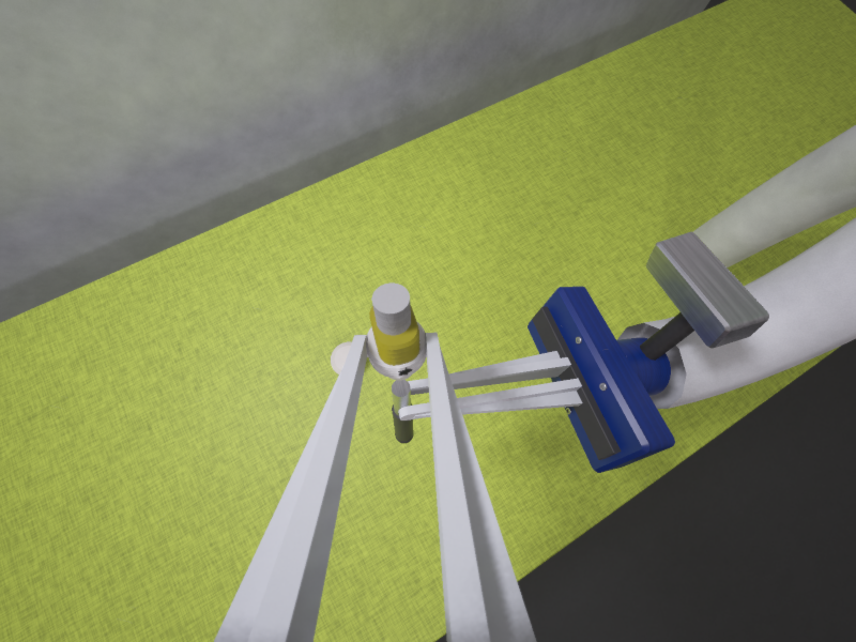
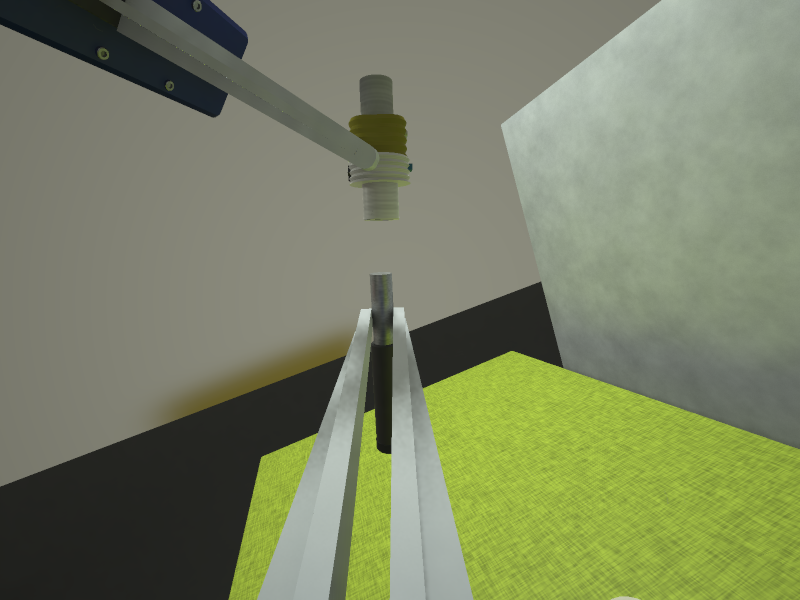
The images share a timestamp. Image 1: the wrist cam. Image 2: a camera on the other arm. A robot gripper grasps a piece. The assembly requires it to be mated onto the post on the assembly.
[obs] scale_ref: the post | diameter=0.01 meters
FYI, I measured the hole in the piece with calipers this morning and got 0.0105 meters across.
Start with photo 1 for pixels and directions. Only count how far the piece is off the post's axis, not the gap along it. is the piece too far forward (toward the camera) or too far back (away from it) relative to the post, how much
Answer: too far back, 1.7 mm
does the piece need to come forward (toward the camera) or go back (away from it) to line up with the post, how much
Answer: forward, 1.7 mm
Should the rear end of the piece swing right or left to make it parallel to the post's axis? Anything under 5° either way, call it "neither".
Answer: neither
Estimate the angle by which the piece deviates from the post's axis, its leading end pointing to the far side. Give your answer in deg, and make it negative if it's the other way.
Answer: -0.3
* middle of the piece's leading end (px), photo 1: (399, 365)
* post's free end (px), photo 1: (400, 387)
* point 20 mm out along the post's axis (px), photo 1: (399, 371)
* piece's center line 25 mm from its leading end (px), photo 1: (396, 339)
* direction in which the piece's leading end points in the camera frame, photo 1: [-0.01, 0.54, 0.84]
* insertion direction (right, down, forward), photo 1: [-0.03, 0.53, 0.85]
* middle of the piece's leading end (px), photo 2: (381, 220)
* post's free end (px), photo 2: (380, 273)
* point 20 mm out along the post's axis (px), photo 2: (378, 227)
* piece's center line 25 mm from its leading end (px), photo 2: (379, 159)
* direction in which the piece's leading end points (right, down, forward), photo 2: [0.03, 0.98, 0.17]
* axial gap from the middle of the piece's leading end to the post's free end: 23.3 mm
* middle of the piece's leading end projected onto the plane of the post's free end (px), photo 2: (384, 273)
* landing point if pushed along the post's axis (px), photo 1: (400, 384)
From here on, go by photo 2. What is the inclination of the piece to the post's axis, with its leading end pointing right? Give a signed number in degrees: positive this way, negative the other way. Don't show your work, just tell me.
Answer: -0.5
